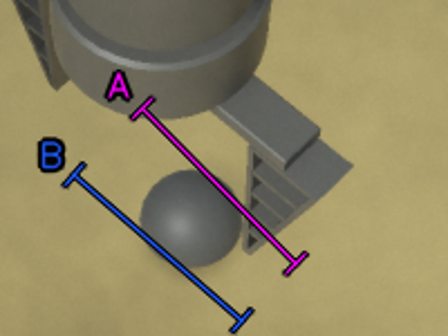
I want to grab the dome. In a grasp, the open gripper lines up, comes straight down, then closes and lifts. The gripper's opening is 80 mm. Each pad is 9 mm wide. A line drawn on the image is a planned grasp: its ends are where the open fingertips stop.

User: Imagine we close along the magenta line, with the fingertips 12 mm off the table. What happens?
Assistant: It slips out of the fingers as they lift.
